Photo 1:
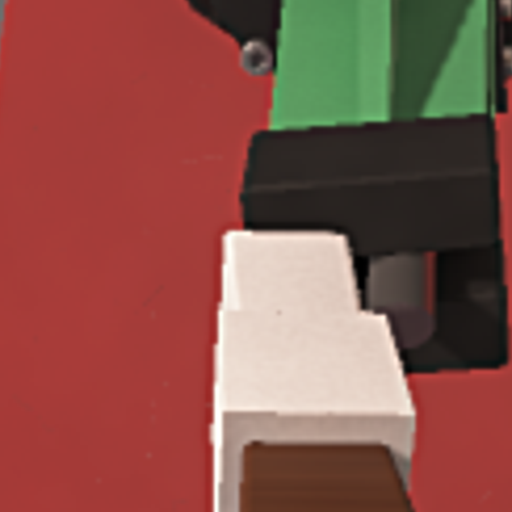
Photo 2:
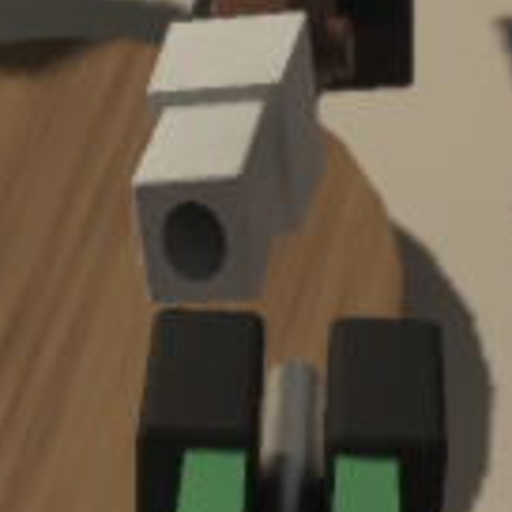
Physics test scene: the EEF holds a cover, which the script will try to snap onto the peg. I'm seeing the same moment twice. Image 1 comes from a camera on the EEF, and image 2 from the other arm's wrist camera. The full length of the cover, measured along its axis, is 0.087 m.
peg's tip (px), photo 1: (399, 326)
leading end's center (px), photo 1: (283, 277)
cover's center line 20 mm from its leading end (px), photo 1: (300, 388)
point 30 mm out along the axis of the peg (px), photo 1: (394, 475)
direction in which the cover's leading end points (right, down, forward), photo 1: [-0.09, -0.57, 0.82]
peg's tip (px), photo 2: (294, 393)
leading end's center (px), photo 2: (194, 242)
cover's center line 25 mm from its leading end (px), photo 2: (235, 131)
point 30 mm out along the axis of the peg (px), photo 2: (302, 208)
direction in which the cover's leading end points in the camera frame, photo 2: [-0.14, 0.42, -0.90]
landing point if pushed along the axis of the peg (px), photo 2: (188, 285)
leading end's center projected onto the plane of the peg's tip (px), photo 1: (287, 248)
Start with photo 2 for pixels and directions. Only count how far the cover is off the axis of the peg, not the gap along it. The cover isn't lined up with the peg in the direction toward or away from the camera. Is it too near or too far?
Too near
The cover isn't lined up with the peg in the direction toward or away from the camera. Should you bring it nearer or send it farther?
Farther
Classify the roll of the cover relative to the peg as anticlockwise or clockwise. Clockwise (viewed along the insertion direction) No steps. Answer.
clockwise
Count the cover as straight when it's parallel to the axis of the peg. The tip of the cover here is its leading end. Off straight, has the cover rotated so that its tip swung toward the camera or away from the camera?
Toward the camera
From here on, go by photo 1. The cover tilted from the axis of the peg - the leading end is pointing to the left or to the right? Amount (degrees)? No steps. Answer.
7 degrees left
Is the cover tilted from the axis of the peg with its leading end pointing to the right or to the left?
left
